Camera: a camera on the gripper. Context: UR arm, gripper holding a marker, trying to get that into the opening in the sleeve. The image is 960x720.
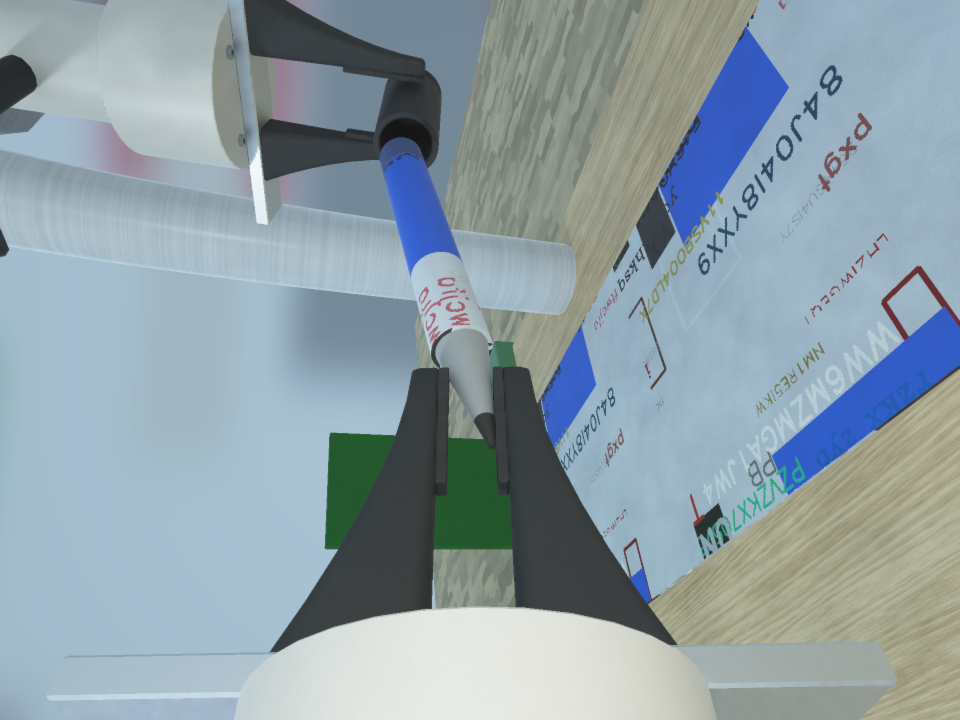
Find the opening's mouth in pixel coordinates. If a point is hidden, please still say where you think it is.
(405, 144)
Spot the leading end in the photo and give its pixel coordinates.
(400, 156)
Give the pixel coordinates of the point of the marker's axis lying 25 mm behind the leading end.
(411, 189)
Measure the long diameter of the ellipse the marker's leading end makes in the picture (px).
36
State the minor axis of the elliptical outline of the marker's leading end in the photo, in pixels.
34
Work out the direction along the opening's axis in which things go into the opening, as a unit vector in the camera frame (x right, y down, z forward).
[-0.02, -0.67, 0.74]
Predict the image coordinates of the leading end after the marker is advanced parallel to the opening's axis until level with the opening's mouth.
(403, 139)
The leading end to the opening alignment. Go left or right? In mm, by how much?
1.3 mm right
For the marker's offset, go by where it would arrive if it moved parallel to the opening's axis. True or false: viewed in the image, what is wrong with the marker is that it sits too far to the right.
False
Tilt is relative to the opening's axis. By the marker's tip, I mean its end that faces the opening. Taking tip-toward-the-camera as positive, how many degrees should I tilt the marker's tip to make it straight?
3.1 degrees
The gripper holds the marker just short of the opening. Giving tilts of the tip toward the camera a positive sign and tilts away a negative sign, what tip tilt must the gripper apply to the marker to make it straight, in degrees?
+3.1°
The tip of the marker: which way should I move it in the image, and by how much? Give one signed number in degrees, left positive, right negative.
-11.4°
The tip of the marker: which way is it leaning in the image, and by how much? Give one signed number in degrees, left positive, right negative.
11.4°
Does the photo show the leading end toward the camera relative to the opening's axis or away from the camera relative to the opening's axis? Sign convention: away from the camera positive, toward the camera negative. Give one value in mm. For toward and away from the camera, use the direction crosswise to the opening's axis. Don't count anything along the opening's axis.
-1.9
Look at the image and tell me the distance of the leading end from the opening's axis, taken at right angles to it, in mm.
2.3
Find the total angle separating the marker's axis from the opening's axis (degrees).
11.8
